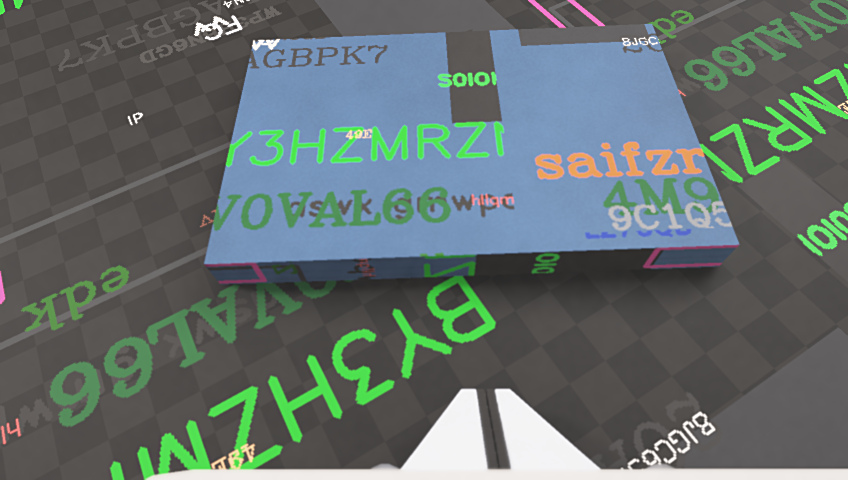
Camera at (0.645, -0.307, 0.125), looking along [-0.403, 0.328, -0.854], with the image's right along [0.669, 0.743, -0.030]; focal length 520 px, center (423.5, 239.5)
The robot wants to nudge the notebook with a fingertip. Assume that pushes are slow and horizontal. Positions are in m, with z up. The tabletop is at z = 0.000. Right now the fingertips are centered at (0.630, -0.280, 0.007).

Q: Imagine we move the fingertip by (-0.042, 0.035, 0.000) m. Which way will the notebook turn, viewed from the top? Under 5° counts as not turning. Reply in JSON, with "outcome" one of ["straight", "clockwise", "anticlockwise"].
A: {"outcome": "straight"}

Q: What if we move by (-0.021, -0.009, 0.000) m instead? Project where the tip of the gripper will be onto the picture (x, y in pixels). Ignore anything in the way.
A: (392, 362)
